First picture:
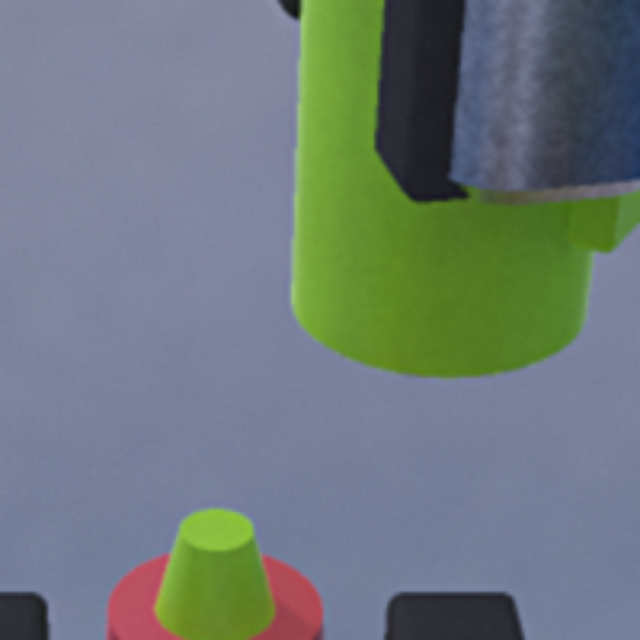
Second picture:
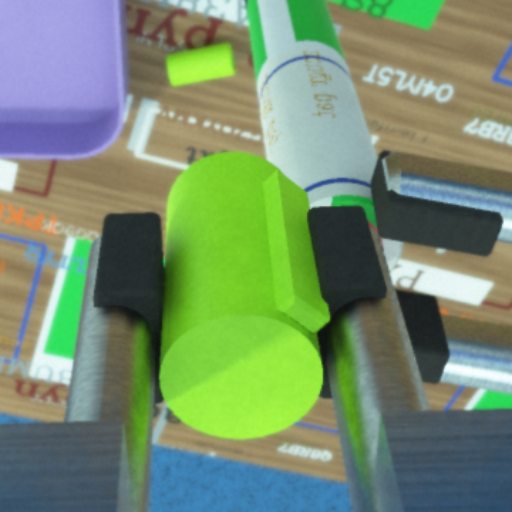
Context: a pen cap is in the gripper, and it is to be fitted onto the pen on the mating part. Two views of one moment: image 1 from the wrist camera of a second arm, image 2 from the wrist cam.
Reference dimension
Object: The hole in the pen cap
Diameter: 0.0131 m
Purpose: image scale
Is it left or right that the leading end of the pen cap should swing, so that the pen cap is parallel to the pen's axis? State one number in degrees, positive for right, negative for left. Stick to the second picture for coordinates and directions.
0
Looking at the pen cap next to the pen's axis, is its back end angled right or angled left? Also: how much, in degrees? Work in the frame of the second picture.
0 degrees
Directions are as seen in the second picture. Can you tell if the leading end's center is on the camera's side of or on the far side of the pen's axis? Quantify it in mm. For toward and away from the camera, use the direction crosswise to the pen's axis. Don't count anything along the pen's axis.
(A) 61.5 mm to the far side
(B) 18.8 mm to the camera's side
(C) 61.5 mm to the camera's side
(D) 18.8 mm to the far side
B
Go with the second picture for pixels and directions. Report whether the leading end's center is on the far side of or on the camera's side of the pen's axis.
camera's side
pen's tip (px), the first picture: [216, 529]
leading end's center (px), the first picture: [437, 307]
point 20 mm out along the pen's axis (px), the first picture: [222, 150]
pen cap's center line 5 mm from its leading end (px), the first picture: [444, 225]
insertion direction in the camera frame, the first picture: [0.00, 0.77, 0.63]
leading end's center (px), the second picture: [231, 207]
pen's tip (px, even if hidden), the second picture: [353, 298]
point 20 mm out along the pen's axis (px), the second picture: [375, 396]
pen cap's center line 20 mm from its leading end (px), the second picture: [236, 300]
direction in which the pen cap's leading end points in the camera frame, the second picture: [0.00, -0.56, 0.83]
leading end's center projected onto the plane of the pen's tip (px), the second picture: [231, 200]
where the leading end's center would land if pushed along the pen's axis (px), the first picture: [435, 334]
